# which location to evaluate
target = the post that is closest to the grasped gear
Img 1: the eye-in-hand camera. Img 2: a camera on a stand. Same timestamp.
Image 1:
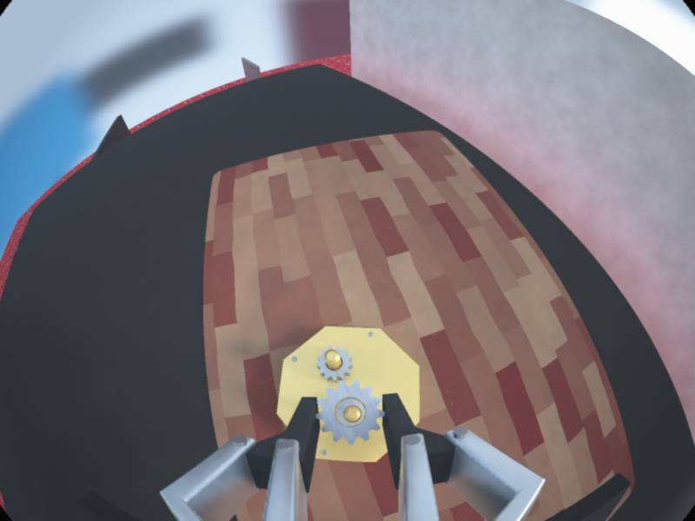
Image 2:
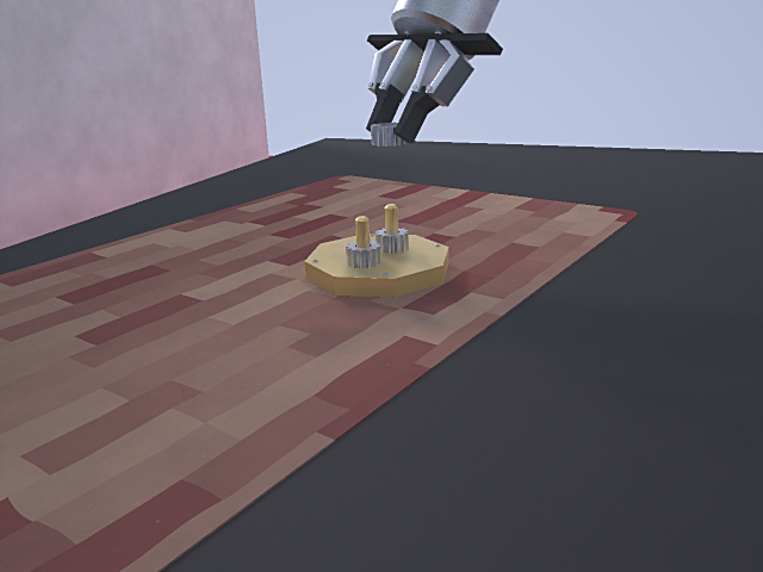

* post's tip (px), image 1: (352, 413)
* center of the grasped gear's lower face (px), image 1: (350, 412)
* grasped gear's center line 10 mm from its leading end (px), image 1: (350, 412)
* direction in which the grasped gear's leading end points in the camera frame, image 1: [0.03, 0.56, 0.83]
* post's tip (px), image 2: (391, 204)
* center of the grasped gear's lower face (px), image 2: (389, 143)
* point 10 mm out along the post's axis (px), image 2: (390, 192)
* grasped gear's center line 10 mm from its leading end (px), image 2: (388, 130)
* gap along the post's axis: 49 mm
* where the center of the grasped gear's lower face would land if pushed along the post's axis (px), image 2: (390, 204)
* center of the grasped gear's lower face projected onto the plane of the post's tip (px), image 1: (352, 413)
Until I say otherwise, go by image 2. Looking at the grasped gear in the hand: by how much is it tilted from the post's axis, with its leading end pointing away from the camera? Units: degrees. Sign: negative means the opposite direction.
0
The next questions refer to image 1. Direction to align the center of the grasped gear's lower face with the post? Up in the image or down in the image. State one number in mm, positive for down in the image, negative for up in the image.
0
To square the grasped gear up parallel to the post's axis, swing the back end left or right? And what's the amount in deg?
0°
